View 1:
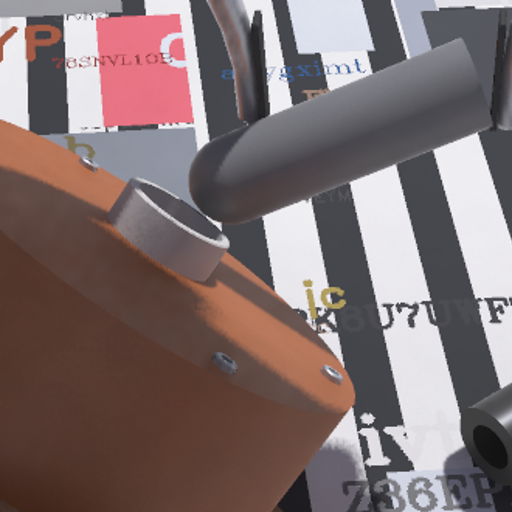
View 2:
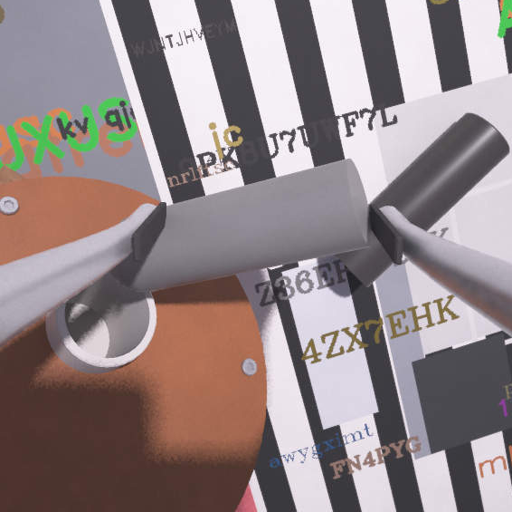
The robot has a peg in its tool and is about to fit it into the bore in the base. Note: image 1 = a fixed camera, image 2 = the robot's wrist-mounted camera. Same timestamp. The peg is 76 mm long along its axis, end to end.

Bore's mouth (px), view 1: [180, 211]
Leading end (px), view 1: [192, 195]
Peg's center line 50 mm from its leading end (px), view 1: [376, 122]
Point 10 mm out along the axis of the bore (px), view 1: [203, 178]
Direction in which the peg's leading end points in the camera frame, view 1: [-0.91, 0.33, 0.24]
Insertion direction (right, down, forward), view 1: [-0.54, 0.78, 0.30]
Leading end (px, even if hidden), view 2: [113, 259]
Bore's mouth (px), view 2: [109, 313]
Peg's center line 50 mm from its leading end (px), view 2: [267, 223]
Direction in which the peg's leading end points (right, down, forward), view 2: [-0.92, 0.24, 0.32]
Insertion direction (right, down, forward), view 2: [-0.54, 0.42, 0.73]
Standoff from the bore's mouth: 2 mm
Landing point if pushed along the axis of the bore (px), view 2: [110, 261]
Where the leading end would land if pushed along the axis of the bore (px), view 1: [187, 202]
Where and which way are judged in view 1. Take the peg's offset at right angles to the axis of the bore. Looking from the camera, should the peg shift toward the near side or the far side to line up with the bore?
Near side
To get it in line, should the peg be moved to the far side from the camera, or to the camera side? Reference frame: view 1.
To the camera side, 16 mm.
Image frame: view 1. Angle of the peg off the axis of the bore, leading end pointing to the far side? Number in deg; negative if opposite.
1
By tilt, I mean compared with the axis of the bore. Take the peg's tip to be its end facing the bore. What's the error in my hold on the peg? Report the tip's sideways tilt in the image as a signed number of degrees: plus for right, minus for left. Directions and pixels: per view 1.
-34°
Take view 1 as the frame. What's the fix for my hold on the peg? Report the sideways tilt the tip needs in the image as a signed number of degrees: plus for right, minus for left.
34°
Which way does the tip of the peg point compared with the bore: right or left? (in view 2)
Left
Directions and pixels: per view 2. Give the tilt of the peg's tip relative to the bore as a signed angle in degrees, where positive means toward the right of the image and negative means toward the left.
-34°
